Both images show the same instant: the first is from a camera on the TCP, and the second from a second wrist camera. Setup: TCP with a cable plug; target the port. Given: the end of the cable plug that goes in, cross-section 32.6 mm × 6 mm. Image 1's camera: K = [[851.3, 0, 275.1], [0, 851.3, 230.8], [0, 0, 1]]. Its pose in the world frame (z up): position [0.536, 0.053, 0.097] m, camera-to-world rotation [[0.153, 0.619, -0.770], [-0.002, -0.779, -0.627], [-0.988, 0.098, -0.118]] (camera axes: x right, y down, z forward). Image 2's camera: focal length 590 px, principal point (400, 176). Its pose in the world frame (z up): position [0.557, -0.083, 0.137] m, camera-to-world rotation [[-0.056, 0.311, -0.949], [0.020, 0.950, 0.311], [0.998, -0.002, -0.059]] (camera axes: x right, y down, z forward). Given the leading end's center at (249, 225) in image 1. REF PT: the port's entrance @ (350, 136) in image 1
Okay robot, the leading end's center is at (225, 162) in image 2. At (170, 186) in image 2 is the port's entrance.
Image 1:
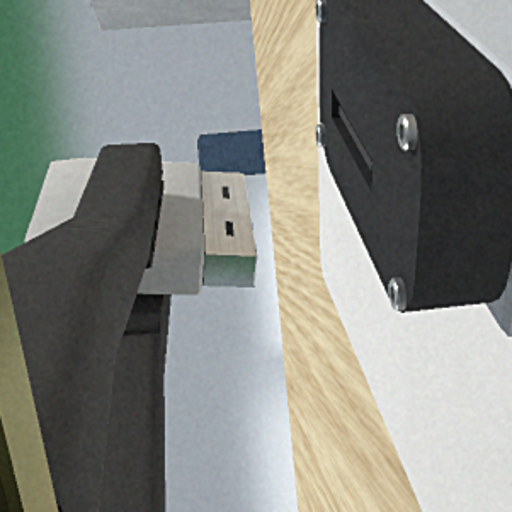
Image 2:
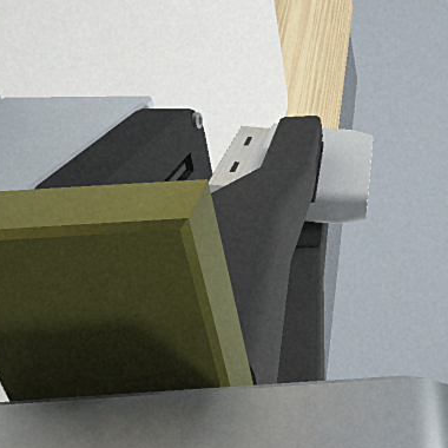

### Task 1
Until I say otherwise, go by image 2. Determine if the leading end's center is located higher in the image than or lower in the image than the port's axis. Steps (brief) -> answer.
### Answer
Leading end at (225, 162), port at (170, 186)
Gap along the axis ≈ 20.4 mm
Pushed straight in, it lands at (147, 162)
Its miss has a component of 23.4 px toward the top of the picture
Scale that way ≈ 3.77 px/mm
Offset = 23.4 / 3.77 = 6.2 mm
=> higher
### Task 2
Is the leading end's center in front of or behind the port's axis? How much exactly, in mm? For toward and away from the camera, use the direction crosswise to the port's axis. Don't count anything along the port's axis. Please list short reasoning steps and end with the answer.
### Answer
Image 2: leading end at (225, 162), port at (170, 186)
Image 1: leading end at (249, 225), port at (350, 136)
Let g be the gap along the axis, d the offset away from image 2's camera, and s the offset downward in image 2
s ≈ -6.2 mm
In image 2 it looks 12.9 mm out along the axis: 0.91 g + 0.42 d + 0.01 s = 12.9
In image 1 it looks 14.2 mm across the axis (down is positive): -0.78 d - 0.63 s = 14.2
Solving: g = 20.3 mm, d = -13.2 mm
=> in front, 13.2 mm
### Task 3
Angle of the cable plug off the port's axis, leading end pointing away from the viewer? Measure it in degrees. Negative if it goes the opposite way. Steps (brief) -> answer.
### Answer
If it were straight, the cable plug would be seen about 70° from end-on
It's seen about 76° from end-on
Its back end leans 76 - 70 = 6° away from the viewer, so its leading end points toward the viewer
=> -6
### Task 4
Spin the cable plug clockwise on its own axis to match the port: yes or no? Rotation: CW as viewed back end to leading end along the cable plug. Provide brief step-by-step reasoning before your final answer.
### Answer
Across its leading end, its midline runs from (225, 152) to (226, 172)
Matched to the port, that would run from (225, 151) to (226, 173)
So it's rolled about 2° anticlockwise
=> yes
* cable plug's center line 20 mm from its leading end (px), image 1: (136, 221)
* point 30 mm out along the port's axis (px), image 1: (187, 151)
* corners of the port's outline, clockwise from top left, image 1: (331, 89), (372, 160), (371, 193), (331, 117)
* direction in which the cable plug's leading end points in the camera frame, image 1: [0.99, 0.04, 0.13]
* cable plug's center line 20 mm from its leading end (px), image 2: (305, 169)
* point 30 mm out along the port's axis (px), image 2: (277, 186)
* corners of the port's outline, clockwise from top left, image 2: (190, 152), (194, 170), (146, 226), (141, 205)
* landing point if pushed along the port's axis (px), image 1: (360, 214)
